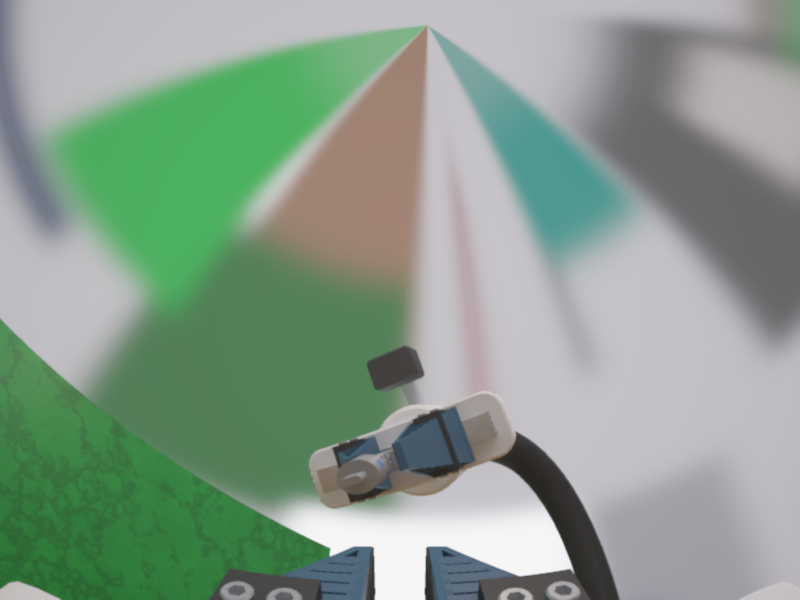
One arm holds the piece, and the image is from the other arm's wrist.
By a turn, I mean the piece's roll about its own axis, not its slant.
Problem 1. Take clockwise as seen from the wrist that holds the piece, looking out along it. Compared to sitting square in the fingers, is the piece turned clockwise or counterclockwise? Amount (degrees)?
0 degrees
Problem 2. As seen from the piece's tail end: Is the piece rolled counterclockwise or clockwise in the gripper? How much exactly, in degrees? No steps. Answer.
0 degrees
